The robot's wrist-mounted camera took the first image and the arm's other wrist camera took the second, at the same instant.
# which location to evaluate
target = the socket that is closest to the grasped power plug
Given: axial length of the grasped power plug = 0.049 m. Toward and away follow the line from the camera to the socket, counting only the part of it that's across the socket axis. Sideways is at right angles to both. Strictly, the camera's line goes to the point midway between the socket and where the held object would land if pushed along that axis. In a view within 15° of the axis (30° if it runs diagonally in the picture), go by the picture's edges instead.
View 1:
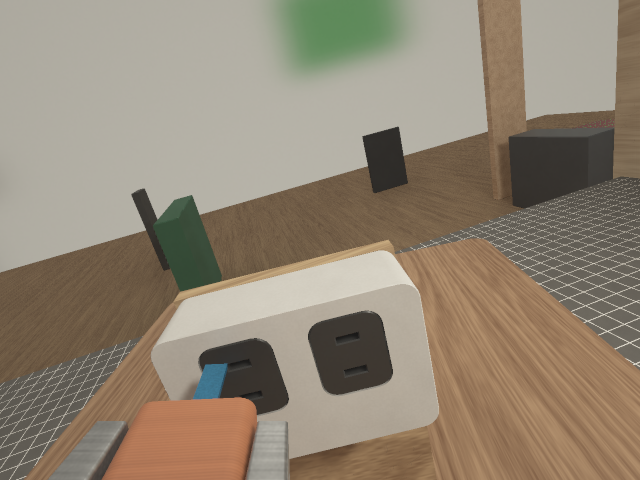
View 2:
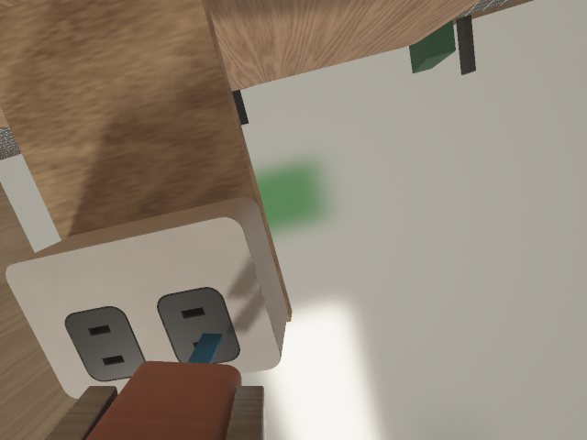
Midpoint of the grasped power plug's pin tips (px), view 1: [218, 383]
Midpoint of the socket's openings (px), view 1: [244, 381]
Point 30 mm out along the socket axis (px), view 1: [227, 468]
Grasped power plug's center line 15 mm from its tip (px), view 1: [207, 423]
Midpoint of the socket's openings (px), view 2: [199, 328]
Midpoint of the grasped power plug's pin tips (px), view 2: [214, 351]
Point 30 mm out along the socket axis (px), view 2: [158, 399]
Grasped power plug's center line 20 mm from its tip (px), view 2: [192, 400]
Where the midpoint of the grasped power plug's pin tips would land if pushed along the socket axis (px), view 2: [219, 340]
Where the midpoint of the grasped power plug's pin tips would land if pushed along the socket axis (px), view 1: [222, 370]

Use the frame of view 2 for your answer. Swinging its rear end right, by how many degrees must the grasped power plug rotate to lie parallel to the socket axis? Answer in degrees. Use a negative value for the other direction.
0

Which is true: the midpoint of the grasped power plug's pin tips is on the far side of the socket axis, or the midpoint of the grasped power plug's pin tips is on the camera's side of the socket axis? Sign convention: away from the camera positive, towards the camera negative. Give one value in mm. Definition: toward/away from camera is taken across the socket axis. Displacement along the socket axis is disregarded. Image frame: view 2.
+1.0

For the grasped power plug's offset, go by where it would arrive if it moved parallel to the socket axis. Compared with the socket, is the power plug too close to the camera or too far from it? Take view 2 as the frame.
Too far

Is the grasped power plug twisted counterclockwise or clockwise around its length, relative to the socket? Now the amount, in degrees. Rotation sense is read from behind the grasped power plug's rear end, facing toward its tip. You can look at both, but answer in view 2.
Clockwise, 14°

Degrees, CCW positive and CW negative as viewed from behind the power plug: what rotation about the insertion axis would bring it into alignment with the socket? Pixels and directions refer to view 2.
14°

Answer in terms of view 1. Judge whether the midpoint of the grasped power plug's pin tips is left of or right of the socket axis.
Left
